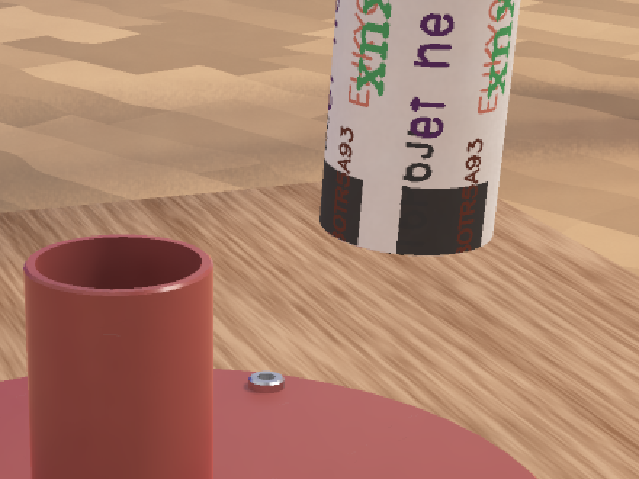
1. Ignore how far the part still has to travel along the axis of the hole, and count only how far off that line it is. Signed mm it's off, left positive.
-37 mm
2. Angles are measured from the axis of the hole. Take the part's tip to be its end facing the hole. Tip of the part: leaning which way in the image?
Left
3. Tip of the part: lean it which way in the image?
Right
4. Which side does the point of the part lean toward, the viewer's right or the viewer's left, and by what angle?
The viewer's left, 3°
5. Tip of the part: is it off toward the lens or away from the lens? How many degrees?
Away from the lens, 2°
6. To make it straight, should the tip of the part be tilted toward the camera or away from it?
The tip should be tilted 2° toward the camera.
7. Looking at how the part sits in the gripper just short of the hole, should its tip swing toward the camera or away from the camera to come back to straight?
Its tip should swing 2° toward the camera.
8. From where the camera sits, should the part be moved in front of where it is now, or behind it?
behind
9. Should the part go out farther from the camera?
Yes
